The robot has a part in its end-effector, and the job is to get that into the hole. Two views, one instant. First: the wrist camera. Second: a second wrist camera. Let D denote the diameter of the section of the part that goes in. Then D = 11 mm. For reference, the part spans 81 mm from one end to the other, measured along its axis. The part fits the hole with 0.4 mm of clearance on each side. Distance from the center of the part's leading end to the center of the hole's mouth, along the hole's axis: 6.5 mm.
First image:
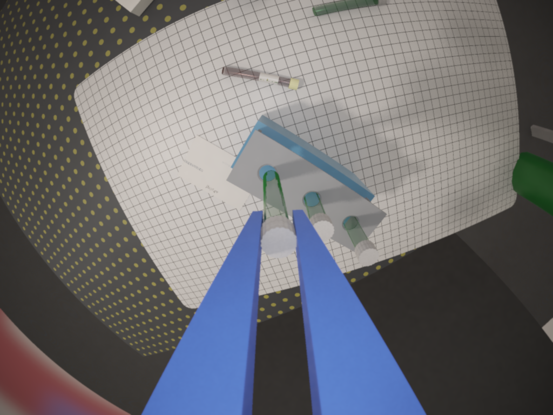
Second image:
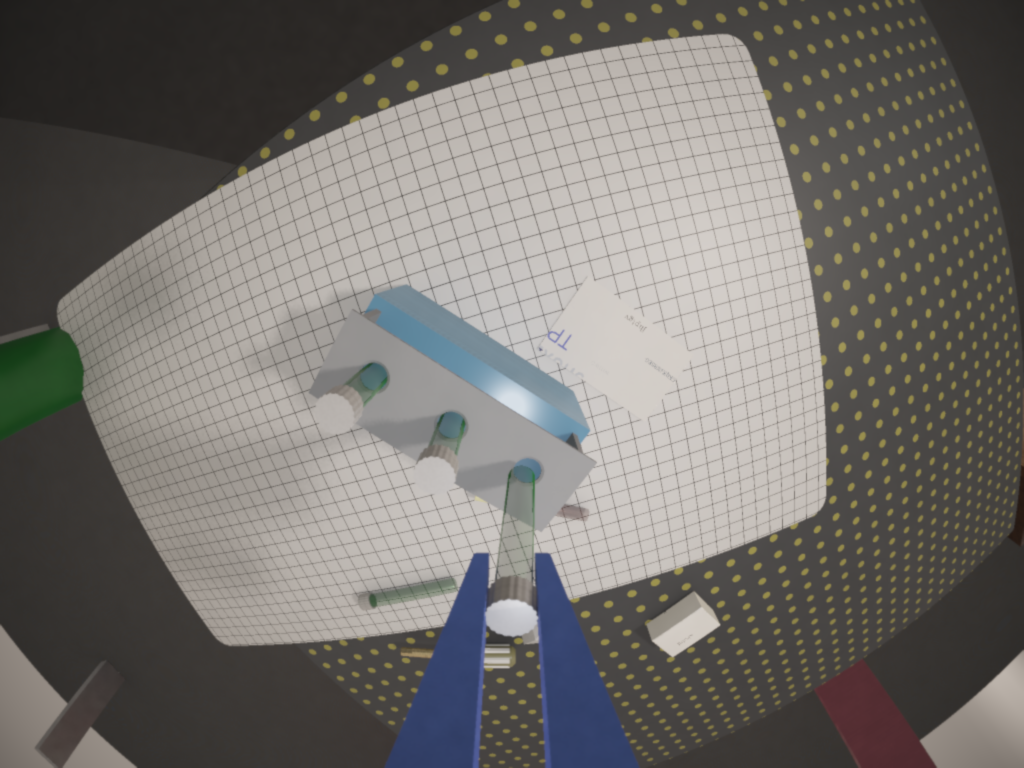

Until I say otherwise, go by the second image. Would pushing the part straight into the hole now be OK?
No. Tilt the part's rear end 3° right, pivoting on its tip. Shift the part 2.5 mm right and 1.1 mm away from the camera. Then push it straight in.
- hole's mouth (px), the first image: [267, 173]
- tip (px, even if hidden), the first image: [271, 177]
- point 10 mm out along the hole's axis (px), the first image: [267, 178]
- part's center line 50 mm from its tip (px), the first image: [274, 209]
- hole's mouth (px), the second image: [527, 471]
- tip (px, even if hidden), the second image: [521, 476]
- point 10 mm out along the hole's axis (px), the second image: [528, 482]
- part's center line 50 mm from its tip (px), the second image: [516, 549]
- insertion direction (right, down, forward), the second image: [0.00, -0.27, 0.96]
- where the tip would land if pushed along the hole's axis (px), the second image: [521, 469]
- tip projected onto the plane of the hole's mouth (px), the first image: [271, 174]
